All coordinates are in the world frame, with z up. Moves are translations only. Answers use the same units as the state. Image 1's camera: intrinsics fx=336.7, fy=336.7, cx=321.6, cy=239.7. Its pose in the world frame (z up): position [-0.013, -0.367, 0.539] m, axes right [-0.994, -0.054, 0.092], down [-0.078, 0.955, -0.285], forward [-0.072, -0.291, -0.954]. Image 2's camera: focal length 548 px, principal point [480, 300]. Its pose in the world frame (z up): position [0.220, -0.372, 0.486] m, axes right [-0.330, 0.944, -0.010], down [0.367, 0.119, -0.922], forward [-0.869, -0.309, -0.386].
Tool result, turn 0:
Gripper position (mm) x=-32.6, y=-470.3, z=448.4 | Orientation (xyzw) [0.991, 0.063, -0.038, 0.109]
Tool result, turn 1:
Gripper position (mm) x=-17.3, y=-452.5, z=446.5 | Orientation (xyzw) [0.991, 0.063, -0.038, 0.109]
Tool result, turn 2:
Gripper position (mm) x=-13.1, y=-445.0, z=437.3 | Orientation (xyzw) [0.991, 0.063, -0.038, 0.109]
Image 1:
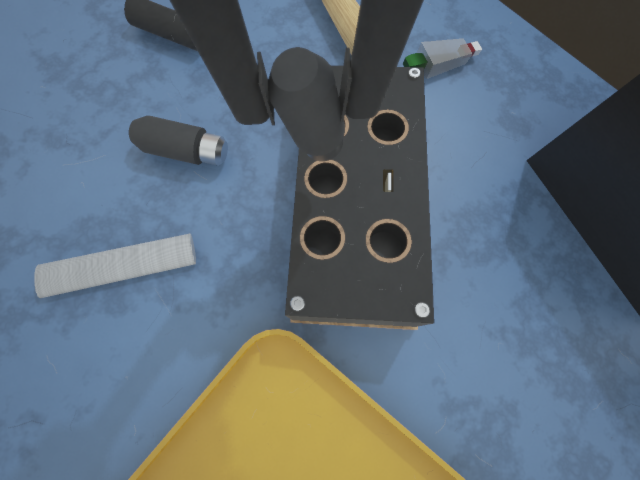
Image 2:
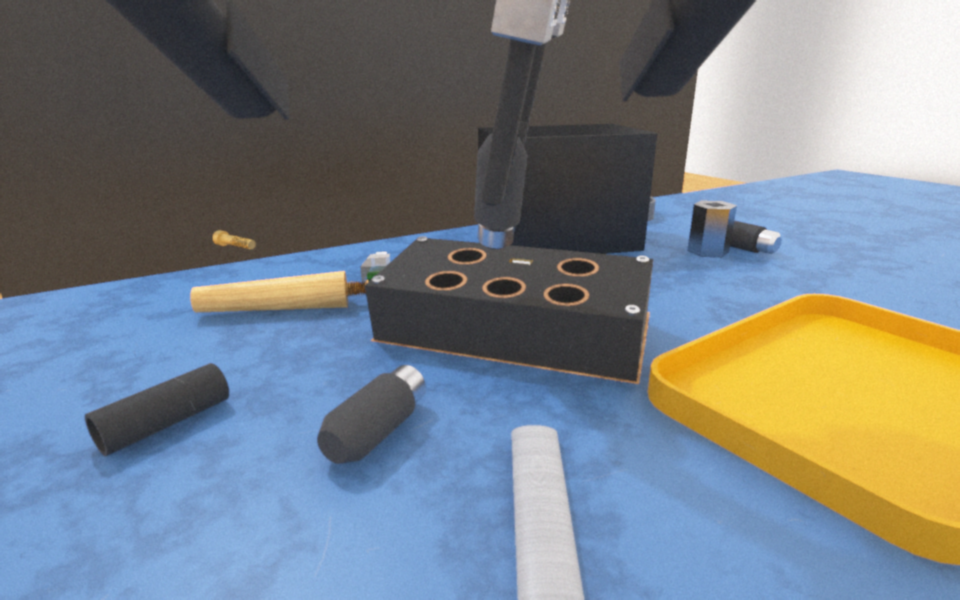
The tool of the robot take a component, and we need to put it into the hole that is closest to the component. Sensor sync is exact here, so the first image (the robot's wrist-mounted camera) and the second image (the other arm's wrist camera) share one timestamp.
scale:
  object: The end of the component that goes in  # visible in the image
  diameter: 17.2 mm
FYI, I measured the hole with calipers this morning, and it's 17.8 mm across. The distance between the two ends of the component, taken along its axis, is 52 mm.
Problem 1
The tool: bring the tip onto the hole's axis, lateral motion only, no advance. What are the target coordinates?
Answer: x=-13.6, y=-441.2, z=437.4
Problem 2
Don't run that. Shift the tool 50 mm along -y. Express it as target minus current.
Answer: x=0.0, y=-50.0, z=0.0
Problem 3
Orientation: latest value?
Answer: [0.991, 0.063, -0.038, 0.109]
